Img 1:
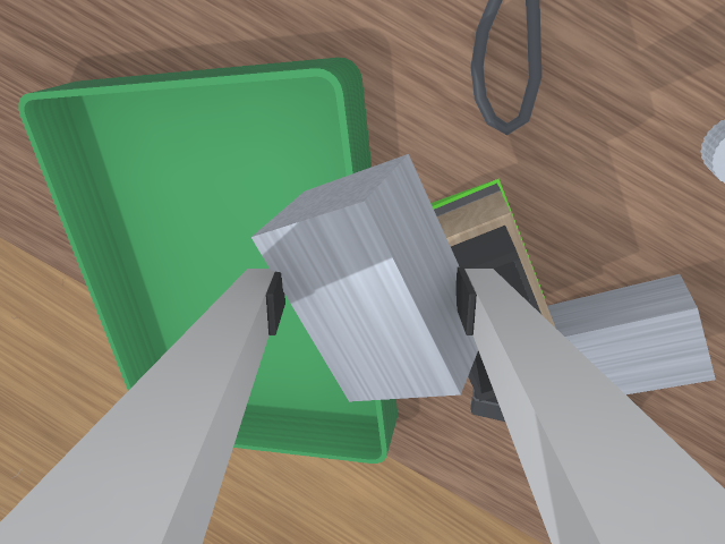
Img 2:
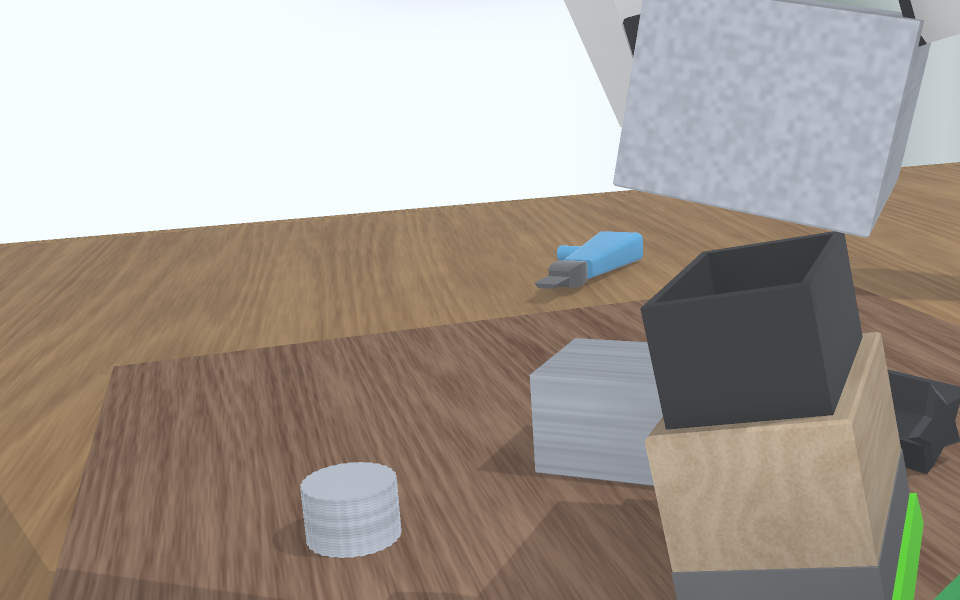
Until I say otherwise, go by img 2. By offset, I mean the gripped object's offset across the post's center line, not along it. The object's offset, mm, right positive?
5.5 mm
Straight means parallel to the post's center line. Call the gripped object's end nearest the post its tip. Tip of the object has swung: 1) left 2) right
1
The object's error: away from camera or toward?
Toward the camera.
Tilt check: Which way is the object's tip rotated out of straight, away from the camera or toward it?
The tip is rotated 3.9° away from the camera.
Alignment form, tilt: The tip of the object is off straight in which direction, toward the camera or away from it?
The tip is off straight by 3.9° away from the camera.
